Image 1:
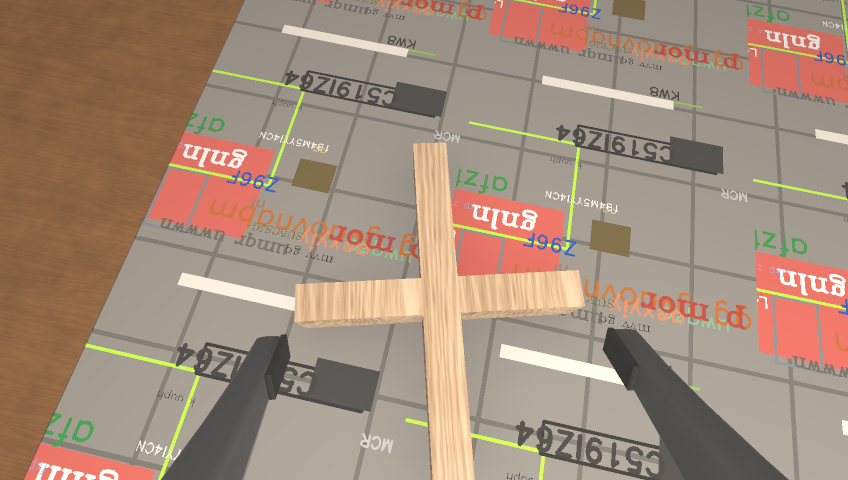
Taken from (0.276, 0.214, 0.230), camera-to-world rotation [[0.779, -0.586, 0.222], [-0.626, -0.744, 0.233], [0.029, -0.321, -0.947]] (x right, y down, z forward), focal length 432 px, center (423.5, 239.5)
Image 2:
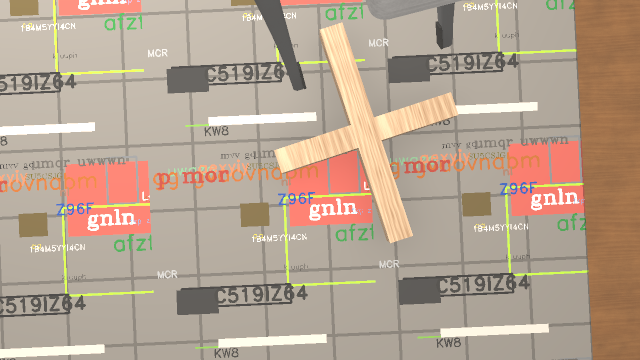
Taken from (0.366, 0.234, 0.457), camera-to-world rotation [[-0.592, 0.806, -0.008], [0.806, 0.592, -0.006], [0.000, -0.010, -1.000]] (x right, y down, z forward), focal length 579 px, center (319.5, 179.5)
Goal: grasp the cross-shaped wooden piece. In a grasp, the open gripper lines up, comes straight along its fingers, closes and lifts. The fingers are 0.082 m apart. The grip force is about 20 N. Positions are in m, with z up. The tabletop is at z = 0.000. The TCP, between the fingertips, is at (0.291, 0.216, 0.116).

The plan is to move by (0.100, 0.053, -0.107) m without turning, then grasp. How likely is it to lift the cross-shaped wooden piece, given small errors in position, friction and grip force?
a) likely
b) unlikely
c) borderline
b
